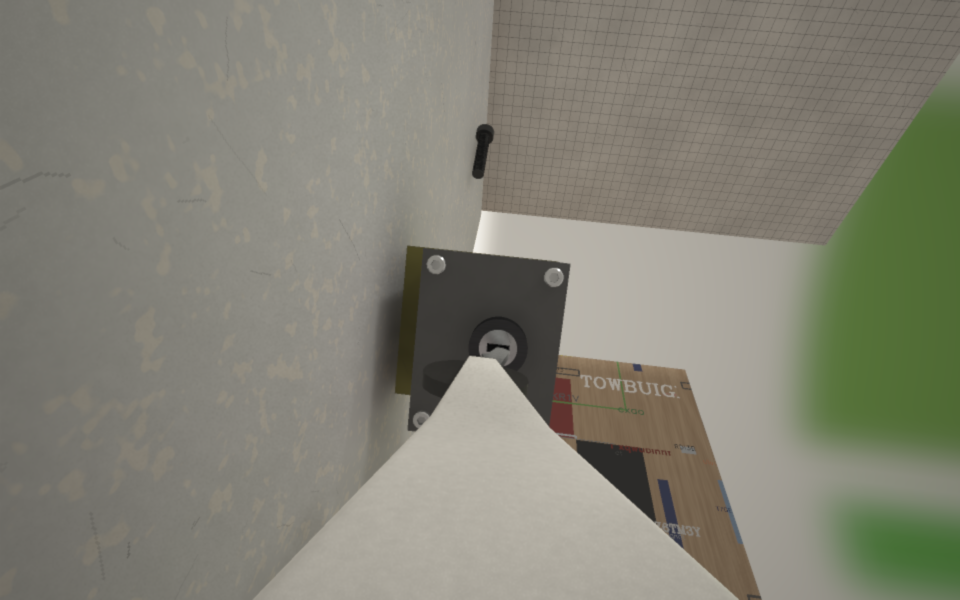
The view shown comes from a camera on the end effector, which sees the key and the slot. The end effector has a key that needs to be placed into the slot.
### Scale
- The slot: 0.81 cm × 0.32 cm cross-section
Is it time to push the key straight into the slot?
No. Swing the key's back end 7° right and 3° toward the bottom of the picture, pivoting on its tip. Shift the key 0.6 mm left. Then guide it straight in.

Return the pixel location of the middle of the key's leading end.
[499, 351]

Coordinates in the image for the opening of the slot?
[497, 348]

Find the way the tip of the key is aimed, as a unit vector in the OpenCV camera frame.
[0.19, -0.07, 0.98]

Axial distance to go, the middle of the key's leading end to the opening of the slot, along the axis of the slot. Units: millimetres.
Unclear when looking along the axis: about 0 to 14 mm. A look from the side would settle it.

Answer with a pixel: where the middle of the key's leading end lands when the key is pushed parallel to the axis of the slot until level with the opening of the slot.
[499, 348]

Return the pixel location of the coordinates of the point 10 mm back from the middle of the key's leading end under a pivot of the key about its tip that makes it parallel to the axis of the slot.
[498, 358]

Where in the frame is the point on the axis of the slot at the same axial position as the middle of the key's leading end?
[497, 351]
